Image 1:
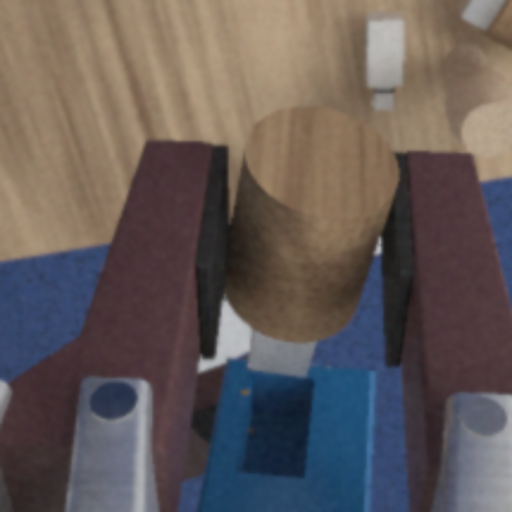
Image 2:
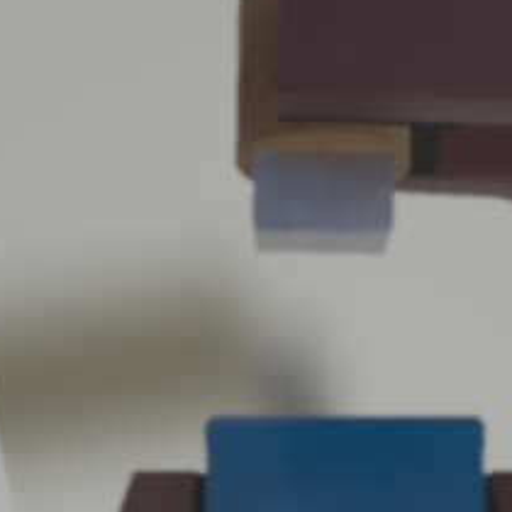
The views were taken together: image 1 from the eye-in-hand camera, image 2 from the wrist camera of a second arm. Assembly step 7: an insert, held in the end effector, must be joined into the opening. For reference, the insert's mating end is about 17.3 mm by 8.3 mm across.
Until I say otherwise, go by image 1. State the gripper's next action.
Tilt the insert's back end 8.8 degrees left, pivoting on its tip. Roll it 3.3 degrees clockwise, as seen from its back end. Then guide it straight in.

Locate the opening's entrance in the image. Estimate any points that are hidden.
[276, 423]

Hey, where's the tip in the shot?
[279, 329]

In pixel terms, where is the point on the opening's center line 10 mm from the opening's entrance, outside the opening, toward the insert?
[277, 382]

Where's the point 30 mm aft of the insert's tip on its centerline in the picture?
[318, 173]

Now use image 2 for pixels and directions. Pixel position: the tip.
[321, 242]

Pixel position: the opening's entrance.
[321, 416]

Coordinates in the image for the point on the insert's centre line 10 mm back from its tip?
[322, 166]

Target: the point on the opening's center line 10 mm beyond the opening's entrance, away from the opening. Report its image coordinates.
[321, 338]

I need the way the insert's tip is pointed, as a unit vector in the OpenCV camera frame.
[-0.01, 1.00, -0.07]

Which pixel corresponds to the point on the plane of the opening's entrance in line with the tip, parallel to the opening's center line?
[322, 416]

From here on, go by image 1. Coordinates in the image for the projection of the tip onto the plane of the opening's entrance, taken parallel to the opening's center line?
[277, 423]
